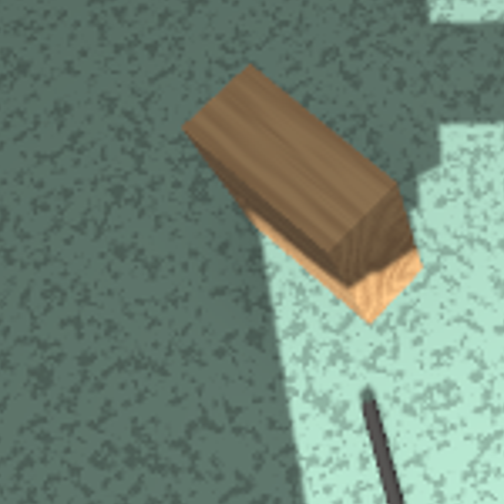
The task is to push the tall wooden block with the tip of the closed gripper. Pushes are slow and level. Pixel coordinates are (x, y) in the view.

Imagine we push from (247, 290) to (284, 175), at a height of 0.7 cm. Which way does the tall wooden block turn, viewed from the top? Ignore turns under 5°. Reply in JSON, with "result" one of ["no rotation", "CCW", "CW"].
{"result": "CW"}

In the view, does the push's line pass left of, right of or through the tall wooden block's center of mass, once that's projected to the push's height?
Left of it

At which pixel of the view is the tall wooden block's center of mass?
(315, 205)
